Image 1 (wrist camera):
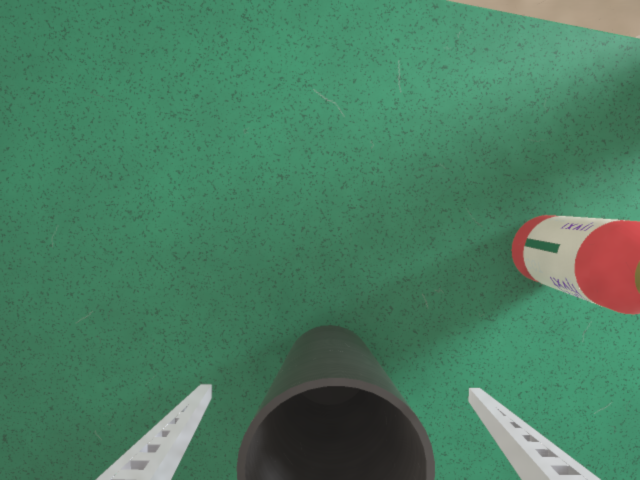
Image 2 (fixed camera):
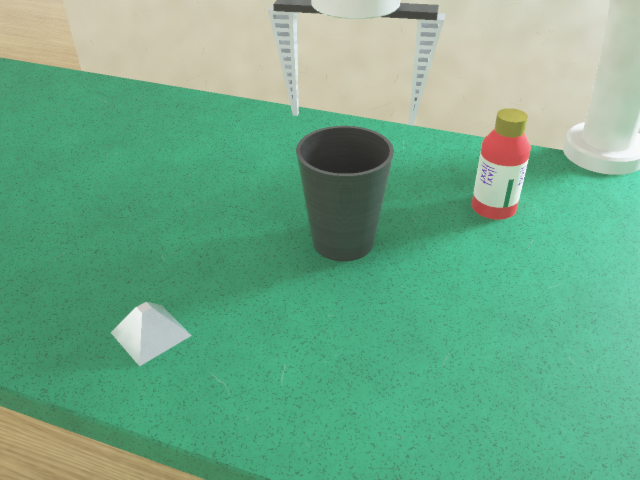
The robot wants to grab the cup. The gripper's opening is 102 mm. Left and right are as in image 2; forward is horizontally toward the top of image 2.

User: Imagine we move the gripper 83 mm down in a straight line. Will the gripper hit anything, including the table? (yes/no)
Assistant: no
